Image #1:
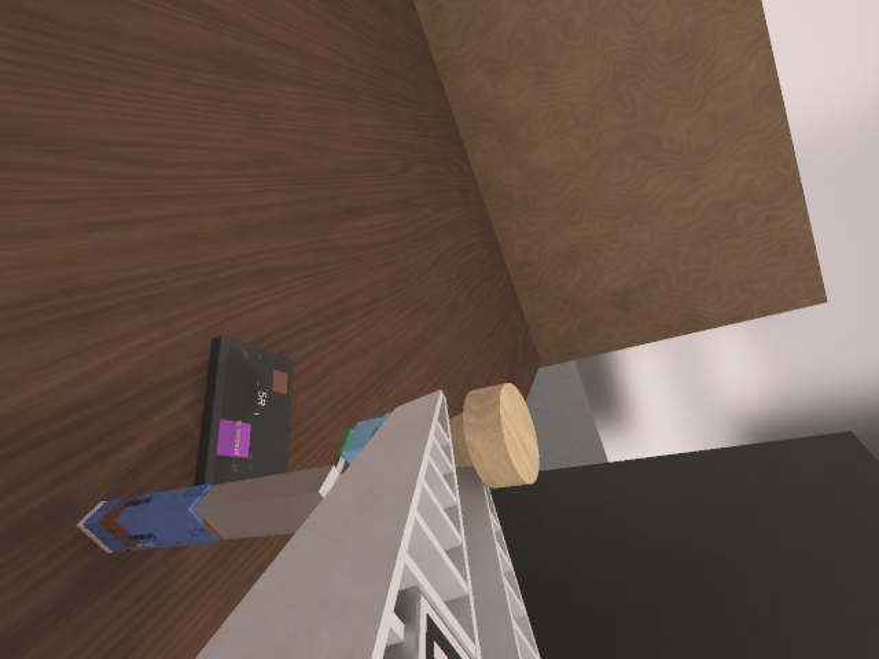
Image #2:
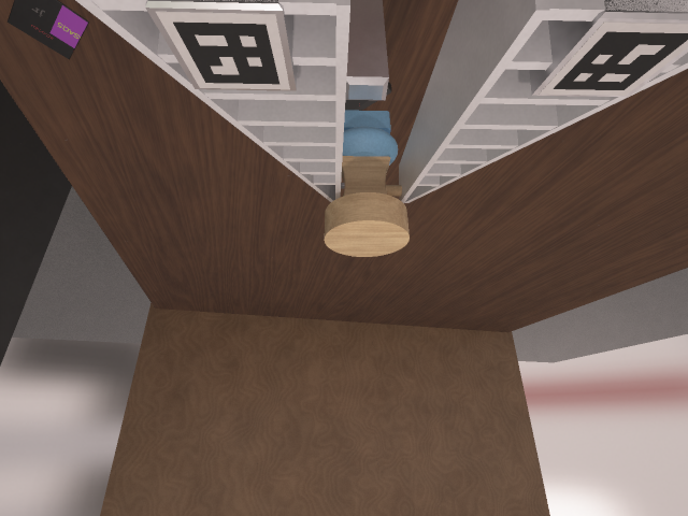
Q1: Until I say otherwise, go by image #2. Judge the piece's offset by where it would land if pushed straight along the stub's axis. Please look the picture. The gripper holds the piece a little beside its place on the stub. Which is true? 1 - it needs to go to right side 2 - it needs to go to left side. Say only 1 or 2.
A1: 1
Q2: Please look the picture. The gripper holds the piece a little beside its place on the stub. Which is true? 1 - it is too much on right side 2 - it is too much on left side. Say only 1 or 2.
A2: 2
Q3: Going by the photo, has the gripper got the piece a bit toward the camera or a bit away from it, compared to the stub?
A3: A bit away from the camera, 15.6 mm.
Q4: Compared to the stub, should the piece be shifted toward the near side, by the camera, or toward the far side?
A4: Toward the near side, 15.6 mm.
